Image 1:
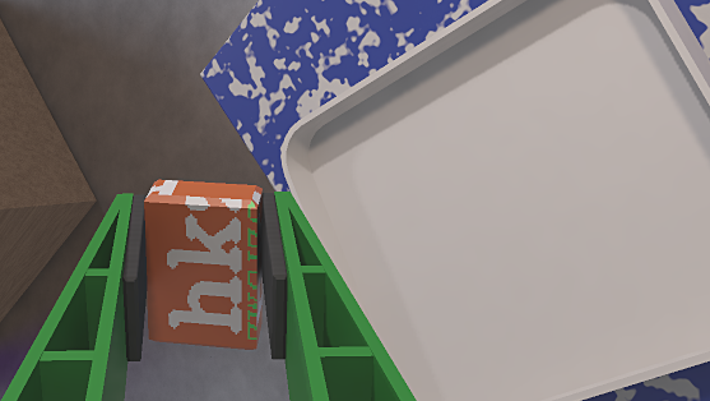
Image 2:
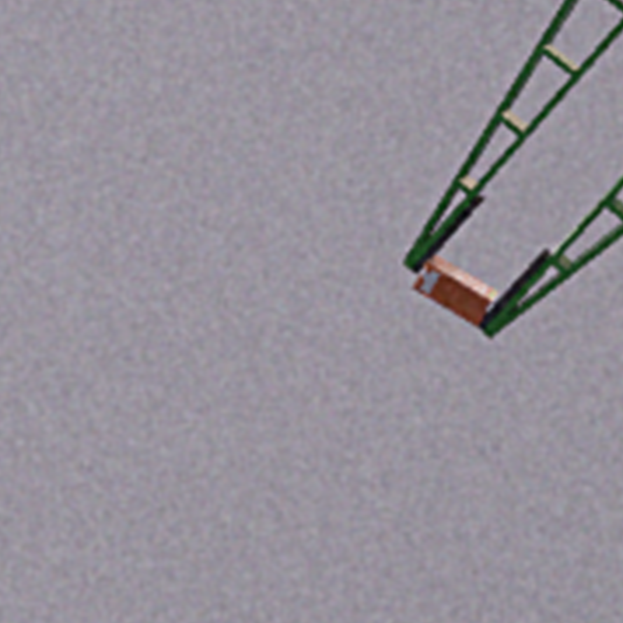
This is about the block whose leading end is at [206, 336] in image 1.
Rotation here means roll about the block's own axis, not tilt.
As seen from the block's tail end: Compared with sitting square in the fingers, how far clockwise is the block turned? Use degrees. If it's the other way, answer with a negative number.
10.1
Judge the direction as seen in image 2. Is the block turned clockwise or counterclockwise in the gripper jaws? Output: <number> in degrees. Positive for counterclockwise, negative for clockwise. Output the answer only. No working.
10.1
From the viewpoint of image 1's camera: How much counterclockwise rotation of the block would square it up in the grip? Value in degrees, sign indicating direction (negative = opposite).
10.1
